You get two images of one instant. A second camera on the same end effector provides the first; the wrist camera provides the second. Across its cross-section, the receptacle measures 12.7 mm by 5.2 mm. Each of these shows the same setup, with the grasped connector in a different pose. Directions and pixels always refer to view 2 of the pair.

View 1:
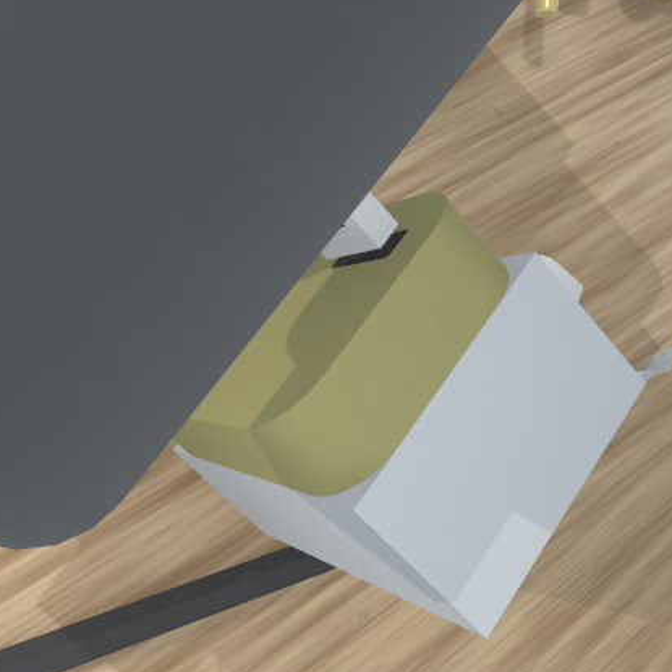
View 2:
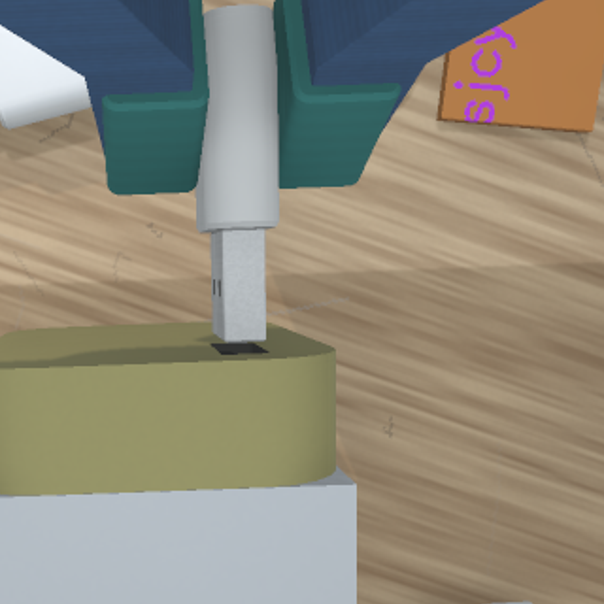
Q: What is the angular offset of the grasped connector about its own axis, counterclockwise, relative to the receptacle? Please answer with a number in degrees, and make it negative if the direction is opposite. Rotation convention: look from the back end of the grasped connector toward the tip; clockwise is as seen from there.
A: 0
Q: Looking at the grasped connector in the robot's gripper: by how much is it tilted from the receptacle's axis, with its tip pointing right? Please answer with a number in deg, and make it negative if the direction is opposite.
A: 0
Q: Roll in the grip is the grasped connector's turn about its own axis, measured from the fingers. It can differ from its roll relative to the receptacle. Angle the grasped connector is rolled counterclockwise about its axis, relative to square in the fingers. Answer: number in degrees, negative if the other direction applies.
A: 0
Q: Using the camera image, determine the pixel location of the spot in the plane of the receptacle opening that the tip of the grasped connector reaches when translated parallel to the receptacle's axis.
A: (238, 348)

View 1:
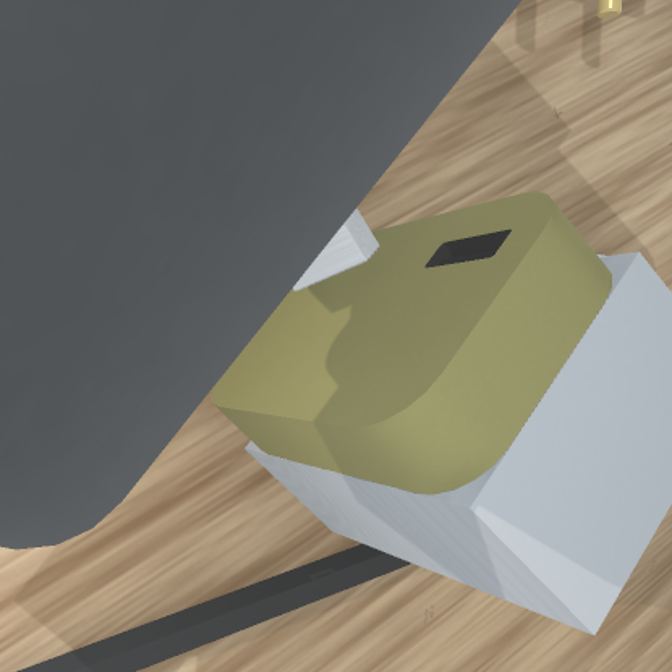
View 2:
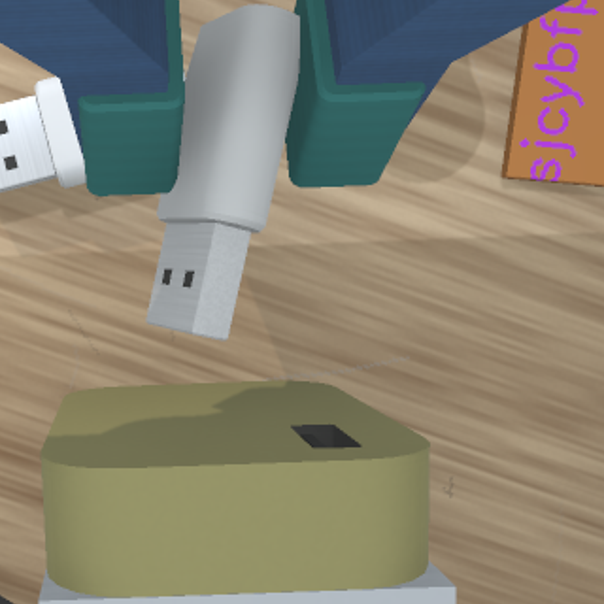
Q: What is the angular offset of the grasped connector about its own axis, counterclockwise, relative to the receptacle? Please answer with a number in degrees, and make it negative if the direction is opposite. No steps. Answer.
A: 23
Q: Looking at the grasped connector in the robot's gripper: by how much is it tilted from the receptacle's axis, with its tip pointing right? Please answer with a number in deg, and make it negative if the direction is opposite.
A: -13
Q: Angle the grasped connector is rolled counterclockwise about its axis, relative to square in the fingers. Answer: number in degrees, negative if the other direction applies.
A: 23
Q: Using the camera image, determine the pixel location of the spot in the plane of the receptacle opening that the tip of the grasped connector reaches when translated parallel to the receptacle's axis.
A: (187, 435)

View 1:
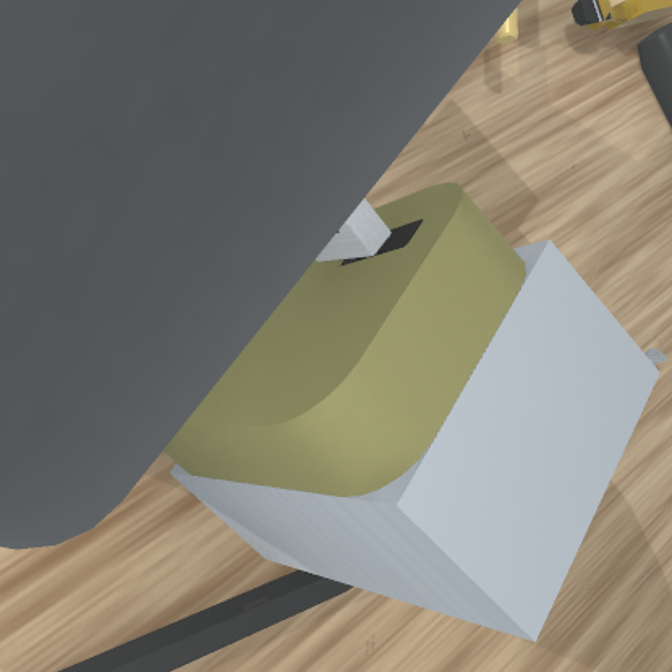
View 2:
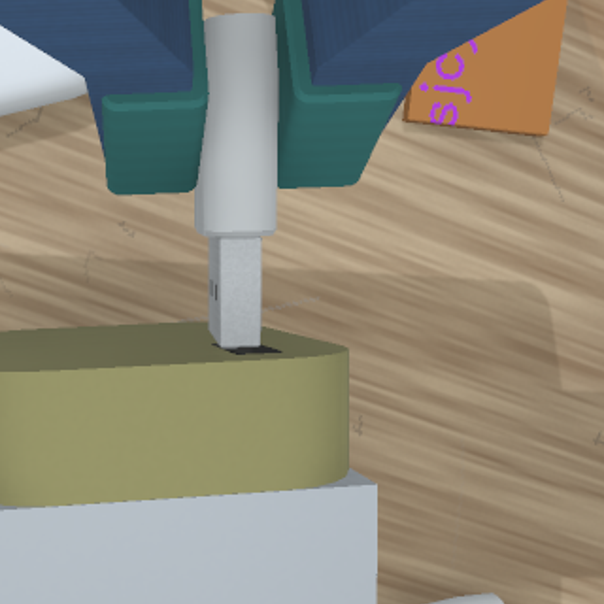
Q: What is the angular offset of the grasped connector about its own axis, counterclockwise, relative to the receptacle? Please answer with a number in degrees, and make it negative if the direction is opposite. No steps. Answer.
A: -7
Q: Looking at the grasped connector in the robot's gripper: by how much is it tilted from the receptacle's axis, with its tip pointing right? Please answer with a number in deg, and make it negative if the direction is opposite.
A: -1
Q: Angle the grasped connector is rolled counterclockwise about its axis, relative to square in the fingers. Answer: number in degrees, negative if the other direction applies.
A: 0
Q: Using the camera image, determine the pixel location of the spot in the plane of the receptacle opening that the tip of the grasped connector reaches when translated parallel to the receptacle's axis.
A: (233, 344)
